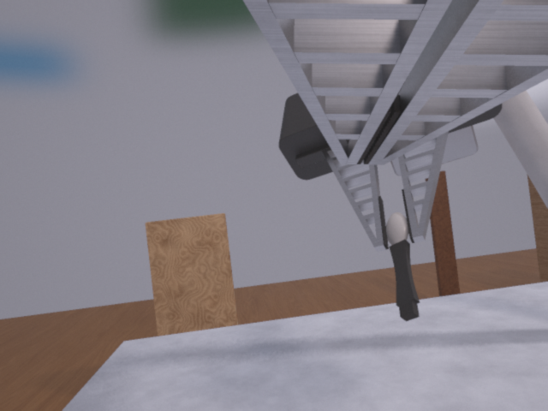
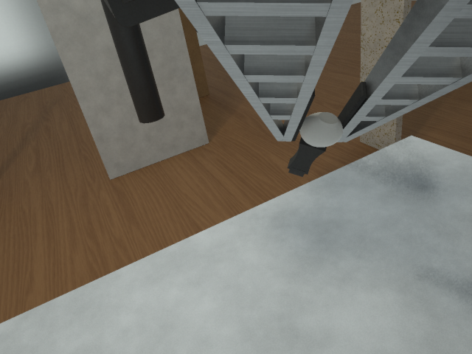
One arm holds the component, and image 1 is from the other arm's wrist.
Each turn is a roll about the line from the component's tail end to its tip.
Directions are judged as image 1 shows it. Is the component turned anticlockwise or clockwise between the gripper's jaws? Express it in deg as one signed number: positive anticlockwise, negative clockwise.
17
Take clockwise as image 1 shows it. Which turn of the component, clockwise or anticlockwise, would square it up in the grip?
Clockwise
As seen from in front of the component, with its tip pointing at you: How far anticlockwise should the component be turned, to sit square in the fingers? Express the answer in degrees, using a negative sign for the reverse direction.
-17
